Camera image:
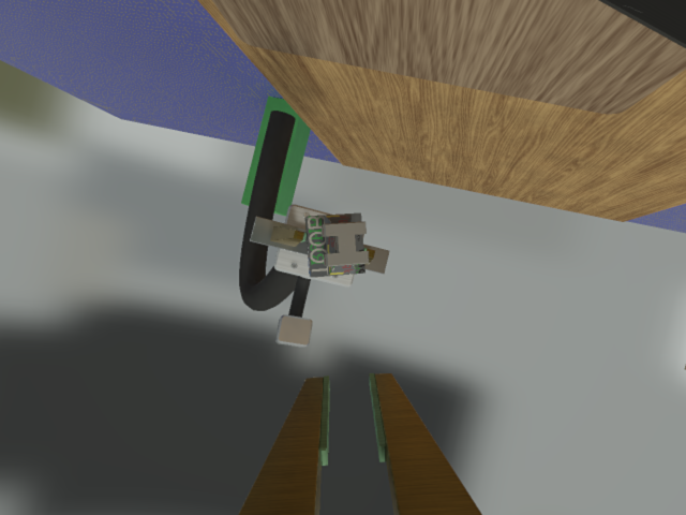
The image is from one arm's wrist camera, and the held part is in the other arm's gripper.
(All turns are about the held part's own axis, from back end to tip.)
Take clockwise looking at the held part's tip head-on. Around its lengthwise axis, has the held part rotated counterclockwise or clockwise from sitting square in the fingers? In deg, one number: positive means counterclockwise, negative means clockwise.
18
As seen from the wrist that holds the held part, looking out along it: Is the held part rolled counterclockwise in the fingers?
no
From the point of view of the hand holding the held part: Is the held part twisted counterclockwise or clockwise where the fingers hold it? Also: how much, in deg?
18 degrees clockwise
